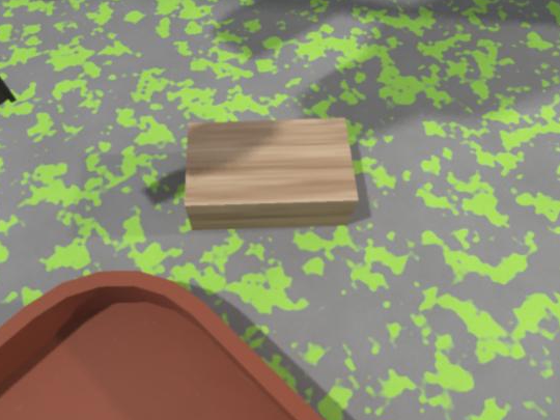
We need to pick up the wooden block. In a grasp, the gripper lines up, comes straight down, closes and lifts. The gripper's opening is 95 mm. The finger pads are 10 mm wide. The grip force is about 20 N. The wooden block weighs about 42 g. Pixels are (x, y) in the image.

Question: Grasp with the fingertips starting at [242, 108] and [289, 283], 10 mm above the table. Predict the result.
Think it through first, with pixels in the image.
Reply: Way in: clear.
The fingers overlap it by 13 mm from their tips.
Width at the pads: 45 mm
Once gripped, the pads press on it about 10° from head-on.
Weight: about 42 g
Center of mass: [267, 174], 3 mm horizontally from the middle of where it's gripped
The pads can hold that.
Answer: It's held firmly, and lifts cleanly.
